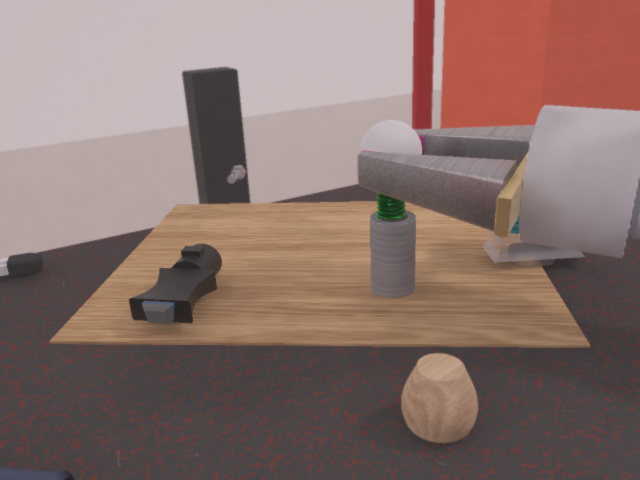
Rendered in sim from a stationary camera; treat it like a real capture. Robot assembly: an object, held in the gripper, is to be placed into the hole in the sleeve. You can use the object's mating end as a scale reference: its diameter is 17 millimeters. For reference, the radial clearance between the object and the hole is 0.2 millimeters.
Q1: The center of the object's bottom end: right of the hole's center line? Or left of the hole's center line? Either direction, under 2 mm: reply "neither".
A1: neither
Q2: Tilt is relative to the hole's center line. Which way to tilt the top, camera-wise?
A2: Toward the camera.
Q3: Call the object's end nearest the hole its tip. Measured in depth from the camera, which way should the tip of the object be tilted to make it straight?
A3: Away from the camera
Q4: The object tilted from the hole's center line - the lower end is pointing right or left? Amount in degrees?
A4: 0 degrees
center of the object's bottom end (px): [391, 216]
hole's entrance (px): [392, 216]
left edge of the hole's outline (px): [377, 216]
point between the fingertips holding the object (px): [374, 156]
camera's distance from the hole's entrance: 34.2 cm
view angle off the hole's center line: 69 degrees
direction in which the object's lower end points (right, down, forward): [0.04, 0.95, 0.30]
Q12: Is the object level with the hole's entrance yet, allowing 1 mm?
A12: yes
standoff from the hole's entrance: 0.8 mm
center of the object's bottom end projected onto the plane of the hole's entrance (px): [391, 217]
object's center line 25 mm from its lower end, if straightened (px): [391, 174]
